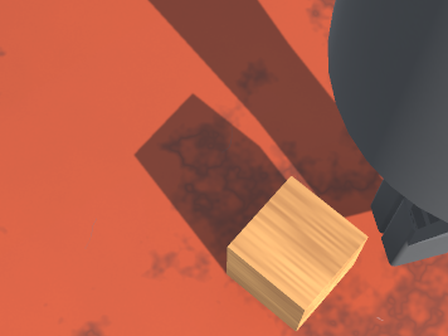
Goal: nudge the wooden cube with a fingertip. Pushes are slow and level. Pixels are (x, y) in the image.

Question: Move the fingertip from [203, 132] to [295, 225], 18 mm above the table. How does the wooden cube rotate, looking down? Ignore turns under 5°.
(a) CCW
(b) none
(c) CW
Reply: c
